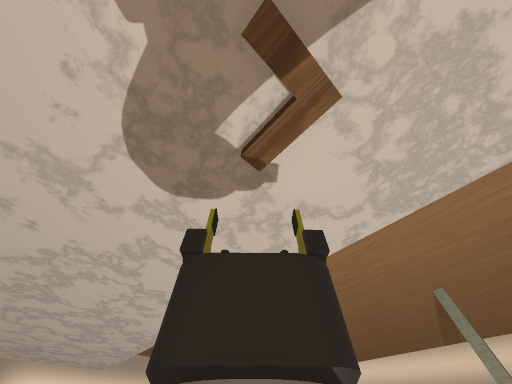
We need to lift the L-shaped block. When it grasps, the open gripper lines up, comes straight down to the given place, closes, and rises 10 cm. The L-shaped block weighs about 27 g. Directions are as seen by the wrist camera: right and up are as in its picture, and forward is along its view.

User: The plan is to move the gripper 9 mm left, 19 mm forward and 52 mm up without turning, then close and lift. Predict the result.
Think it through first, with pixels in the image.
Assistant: Open fingertips: (212, 154) and (278, 155)
Their height above the table: 9 mm
Way in: a finger hits the L-shaped block at (280, 151).
Answer: A finger hits the L-shaped block on the way in.

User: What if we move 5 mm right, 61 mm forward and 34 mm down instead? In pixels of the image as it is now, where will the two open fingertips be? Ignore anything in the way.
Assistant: (232, 237) and (286, 237)

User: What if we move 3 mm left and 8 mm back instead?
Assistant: (211, 215) and (290, 215)

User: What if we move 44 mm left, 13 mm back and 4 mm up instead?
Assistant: (156, 210) and (237, 211)
